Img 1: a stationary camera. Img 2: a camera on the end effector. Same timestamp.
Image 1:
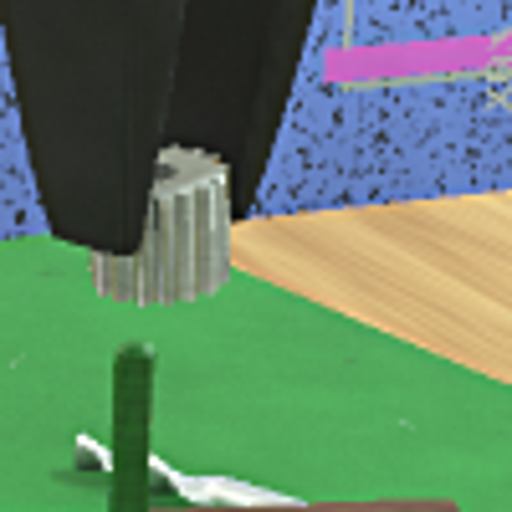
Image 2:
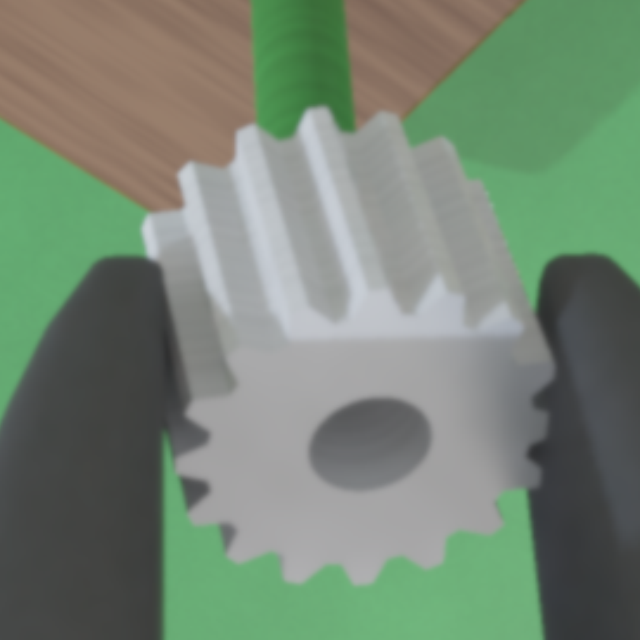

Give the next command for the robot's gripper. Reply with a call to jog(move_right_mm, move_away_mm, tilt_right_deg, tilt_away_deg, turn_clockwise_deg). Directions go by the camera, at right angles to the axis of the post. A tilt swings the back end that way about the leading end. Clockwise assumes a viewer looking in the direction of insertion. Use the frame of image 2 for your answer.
jog(0.1, 4.2, -8, -1, 0)
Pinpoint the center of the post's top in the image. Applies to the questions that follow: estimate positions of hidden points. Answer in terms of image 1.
[135, 342]
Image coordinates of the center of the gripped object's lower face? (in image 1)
[161, 278]
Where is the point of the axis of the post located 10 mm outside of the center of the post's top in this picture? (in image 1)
[138, 278]
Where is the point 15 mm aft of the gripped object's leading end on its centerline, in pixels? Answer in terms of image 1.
[156, 182]
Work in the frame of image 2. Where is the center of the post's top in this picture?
[311, 205]
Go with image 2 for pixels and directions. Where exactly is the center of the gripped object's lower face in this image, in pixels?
[313, 259]
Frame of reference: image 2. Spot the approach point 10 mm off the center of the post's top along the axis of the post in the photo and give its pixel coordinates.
[318, 305]
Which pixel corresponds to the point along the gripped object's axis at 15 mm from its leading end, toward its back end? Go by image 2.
[364, 427]
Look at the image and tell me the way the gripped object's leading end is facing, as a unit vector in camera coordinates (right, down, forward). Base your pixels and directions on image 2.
[-0.12, -0.67, 0.73]
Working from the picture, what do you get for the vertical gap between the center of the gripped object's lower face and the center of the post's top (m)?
0.011 m
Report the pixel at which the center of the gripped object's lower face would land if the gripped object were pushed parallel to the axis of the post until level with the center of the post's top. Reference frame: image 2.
[306, 151]
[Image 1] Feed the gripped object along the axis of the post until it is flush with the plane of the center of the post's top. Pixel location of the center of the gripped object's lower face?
[157, 347]
